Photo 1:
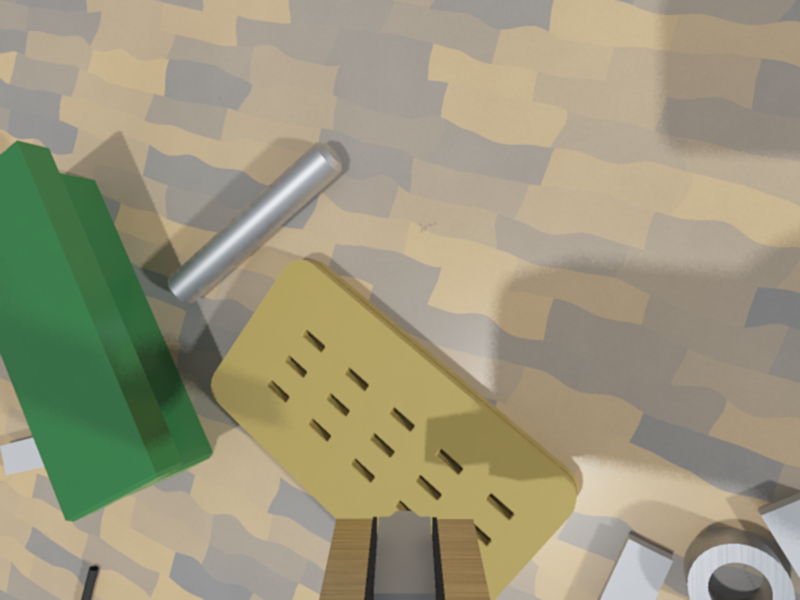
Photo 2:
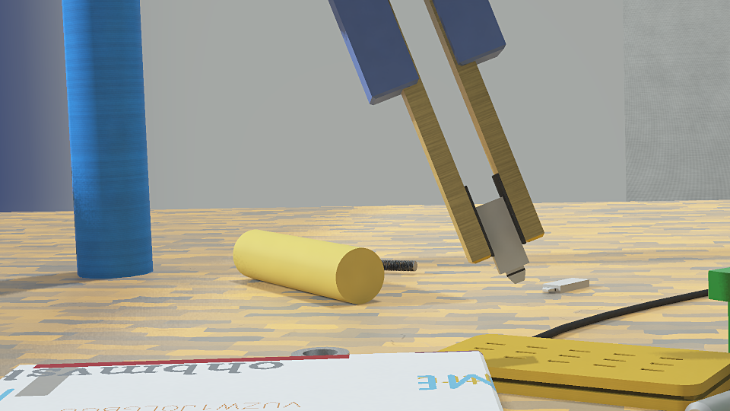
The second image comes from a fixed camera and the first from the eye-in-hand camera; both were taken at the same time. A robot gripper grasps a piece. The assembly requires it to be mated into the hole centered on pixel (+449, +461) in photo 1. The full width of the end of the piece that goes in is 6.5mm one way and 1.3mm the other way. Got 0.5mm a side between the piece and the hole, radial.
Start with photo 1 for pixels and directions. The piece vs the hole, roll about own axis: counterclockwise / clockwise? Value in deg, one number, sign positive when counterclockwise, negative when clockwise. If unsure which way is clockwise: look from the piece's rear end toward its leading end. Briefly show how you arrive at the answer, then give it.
Across its leading end, its midline runs from (396, 512) to (413, 512)
Matched to the hole, that would run from (398, 507) to (411, 516)
So it's rolled about 36° counterclockwise
Final answer: 36
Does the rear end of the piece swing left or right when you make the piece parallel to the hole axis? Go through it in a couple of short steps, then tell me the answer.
Leading end at (404, 512)
20 mm back along its center line: (404, 569)
If it were straight, that would be at (368, 551)
The difference has a component of 34.0 px right
At about 5.24 px/mm, that's 34.0 / 5.24 = 6.5 mm
Its rear end leans asin(6.5 / 20) = 19° that way, so its leading end points left
Final answer: Left
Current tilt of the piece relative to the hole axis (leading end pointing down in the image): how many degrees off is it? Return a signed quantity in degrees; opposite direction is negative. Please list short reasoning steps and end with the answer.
Leading end at (404, 512)
20 mm back along its center line: (404, 569)
If it were straight, that would be at (368, 551)
The difference has a component of 15.9 px down in the image
At about 5.47 px/mm, that's 15.9 / 5.47 = 2.9 mm
Its rear end leans asin(2.9 / 20) = 8° that way, so its leading end points up in the image
Final answer: -8
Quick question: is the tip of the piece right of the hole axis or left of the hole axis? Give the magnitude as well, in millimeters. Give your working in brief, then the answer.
Leading end at (404, 512), hole at (449, 461)
Gap along the axis ≈ 24.7 mm
Pushed straight in, it lands at (436, 477)
Its miss has a component of 12.5 px left
Scale that way ≈ 3.87 px/mm
Offset = 12.5 / 3.87 = 3.2 mm
Final answer: Left, 3.2 mm
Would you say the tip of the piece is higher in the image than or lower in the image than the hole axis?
Lower
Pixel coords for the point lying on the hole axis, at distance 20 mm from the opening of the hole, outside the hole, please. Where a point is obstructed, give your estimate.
(425, 487)
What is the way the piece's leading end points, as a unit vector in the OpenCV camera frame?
[0.01, -0.17, 0.99]
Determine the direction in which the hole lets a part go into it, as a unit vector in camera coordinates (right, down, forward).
[0.34, -0.02, 0.94]
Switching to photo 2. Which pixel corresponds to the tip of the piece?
(519, 282)
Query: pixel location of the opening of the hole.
(514, 357)
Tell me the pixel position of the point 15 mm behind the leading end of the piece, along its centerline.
(503, 240)
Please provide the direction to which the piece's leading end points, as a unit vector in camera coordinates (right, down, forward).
[0.37, 0.93, -0.03]
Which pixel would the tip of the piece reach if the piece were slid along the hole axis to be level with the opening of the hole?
(521, 354)
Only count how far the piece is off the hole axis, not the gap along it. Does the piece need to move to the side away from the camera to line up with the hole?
No
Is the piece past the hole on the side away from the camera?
Yes
